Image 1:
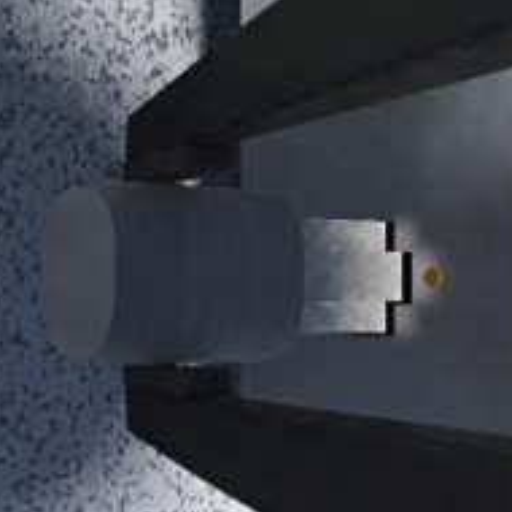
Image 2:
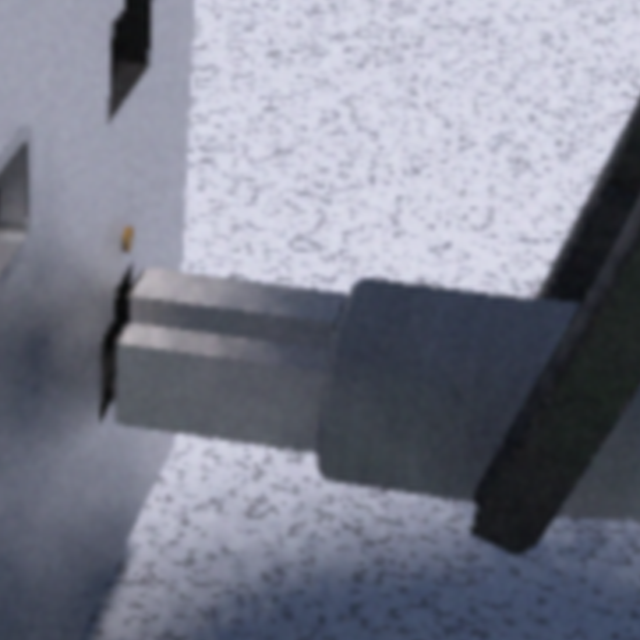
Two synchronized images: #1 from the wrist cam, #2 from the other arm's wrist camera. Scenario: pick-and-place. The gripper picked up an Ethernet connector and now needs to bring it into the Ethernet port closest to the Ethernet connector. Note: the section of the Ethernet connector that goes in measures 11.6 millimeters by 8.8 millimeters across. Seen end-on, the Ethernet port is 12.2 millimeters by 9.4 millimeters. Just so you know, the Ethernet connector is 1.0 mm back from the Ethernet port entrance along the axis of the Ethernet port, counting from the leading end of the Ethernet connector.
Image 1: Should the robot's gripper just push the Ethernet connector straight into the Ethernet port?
Yes. It's lined up and straight, so push it straight in.
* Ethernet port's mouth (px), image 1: (368, 279)
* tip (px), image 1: (361, 277)
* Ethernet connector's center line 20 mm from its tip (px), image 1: (226, 274)
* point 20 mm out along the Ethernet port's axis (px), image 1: (233, 276)
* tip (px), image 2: (134, 348)
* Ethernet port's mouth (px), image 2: (121, 345)
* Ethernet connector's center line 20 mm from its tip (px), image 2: (407, 386)
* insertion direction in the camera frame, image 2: [-0.95, -0.14, 0.29]
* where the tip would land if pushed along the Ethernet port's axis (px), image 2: (120, 346)
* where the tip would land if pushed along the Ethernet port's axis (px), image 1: (368, 277)
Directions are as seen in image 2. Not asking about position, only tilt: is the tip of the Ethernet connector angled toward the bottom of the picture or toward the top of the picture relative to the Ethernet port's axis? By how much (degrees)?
0°
